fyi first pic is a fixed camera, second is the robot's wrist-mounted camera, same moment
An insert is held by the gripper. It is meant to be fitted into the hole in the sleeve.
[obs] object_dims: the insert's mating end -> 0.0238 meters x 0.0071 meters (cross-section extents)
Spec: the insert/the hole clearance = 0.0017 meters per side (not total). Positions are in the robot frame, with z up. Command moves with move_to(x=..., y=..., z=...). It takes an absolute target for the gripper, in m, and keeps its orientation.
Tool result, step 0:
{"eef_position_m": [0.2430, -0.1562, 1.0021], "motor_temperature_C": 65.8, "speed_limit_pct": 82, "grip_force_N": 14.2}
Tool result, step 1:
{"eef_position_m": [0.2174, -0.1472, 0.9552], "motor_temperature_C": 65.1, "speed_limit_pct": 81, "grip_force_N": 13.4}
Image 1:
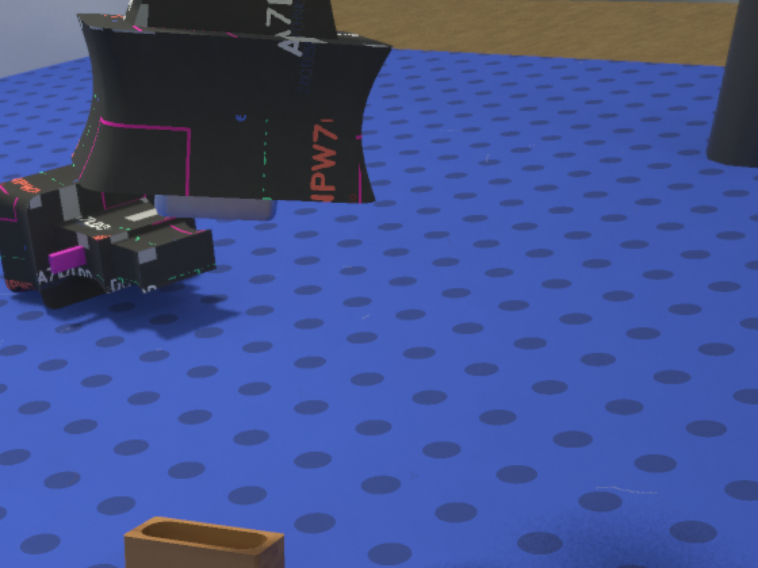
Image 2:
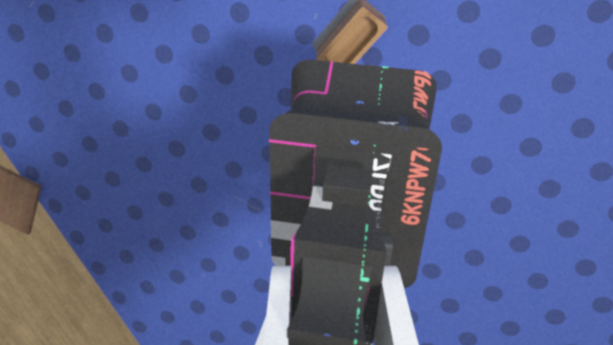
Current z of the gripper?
0.9552 m
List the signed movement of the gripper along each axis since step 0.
[-0.0256, 0.0090, -0.0469]
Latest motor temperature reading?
65.1 C
